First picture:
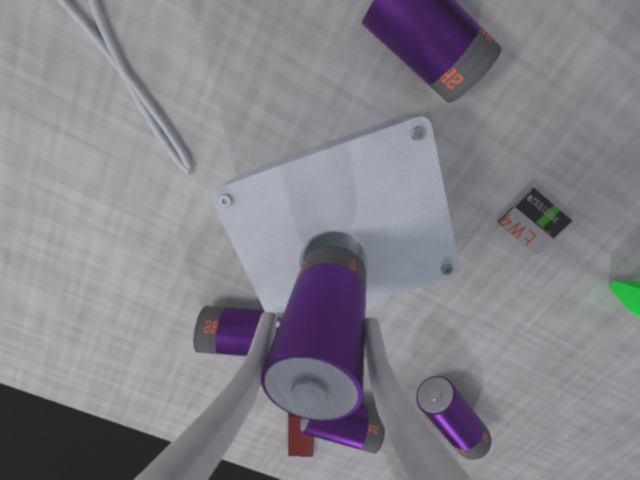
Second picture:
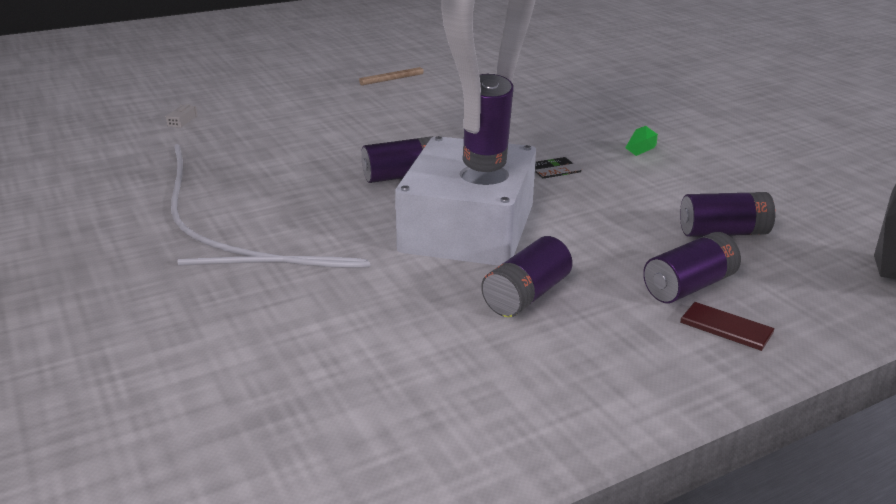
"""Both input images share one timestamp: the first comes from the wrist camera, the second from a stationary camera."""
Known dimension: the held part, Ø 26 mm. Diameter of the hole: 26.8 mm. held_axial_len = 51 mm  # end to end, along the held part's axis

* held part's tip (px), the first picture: (333, 273)
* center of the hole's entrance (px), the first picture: (334, 262)
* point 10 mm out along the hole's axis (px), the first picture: (335, 273)
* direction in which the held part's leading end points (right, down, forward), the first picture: [0.16, -0.46, 0.87]
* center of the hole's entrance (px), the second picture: (484, 174)
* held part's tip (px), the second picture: (484, 159)
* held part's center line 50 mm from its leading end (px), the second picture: (490, 85)
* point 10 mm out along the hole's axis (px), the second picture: (484, 158)
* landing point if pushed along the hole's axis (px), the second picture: (484, 174)
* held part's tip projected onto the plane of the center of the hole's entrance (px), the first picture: (332, 262)
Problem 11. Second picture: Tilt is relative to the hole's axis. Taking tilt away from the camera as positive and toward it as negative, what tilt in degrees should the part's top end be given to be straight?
+11°
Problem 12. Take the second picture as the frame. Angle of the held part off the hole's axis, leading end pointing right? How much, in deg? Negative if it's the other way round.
-2
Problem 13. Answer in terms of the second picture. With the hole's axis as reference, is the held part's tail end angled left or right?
right
